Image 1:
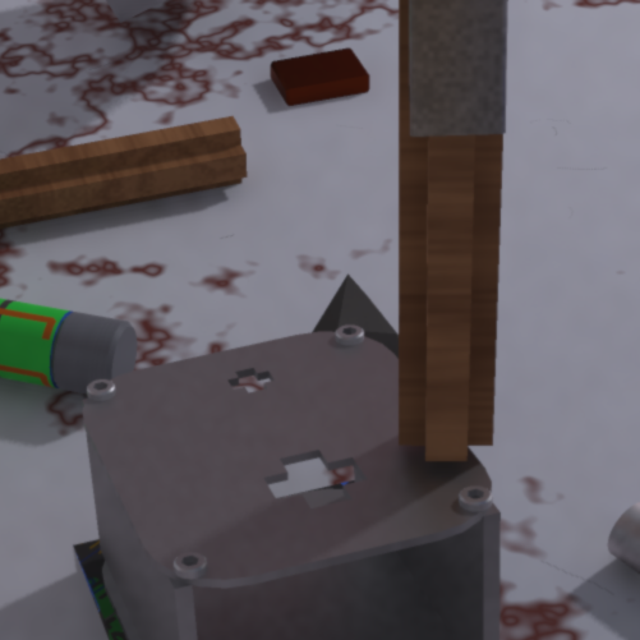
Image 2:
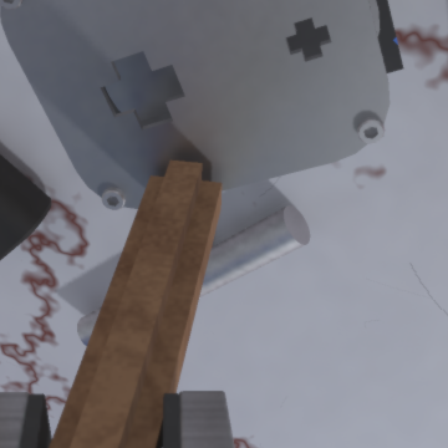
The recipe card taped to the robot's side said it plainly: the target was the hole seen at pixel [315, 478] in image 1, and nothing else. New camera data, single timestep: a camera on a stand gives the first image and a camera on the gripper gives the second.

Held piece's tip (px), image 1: x=445, y=433
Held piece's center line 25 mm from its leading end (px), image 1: x=447, y=311
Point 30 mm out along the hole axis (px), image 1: x=307, y=327
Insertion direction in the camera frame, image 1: [0.12, 0.85, 0.51]
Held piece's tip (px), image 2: x=185, y=192
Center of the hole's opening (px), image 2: x=142, y=91
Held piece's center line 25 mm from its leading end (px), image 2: x=164, y=263
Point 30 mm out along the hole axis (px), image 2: x=114, y=169
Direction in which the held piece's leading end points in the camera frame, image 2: [0.19, -0.65, 0.74]
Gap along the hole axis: 0.0026 m
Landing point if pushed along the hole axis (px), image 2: x=187, y=185
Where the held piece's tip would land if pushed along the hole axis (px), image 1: x=445, y=446
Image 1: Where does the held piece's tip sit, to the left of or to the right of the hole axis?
Right
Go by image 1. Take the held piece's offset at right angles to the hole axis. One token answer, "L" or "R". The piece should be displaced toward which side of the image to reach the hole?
L
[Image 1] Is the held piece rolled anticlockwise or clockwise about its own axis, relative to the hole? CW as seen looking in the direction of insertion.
Clockwise
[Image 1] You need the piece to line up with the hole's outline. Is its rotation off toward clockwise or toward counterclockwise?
It's off toward clockwise.
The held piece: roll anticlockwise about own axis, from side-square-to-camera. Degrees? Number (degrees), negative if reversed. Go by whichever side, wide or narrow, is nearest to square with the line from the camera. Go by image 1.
2
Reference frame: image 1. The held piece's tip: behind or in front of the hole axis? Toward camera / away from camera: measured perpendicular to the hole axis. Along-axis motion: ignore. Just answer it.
Behind
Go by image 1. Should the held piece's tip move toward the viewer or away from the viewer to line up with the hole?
Toward
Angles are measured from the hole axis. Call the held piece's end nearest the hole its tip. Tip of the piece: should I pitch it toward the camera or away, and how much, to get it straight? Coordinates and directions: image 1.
Toward, 3°
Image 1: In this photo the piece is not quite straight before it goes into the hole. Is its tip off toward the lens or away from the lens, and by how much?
Away from the lens, 3°
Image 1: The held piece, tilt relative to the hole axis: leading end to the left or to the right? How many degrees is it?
1° left
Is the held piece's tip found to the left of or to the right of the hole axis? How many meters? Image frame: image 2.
0.0147 m right
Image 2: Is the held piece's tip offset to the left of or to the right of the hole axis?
Right
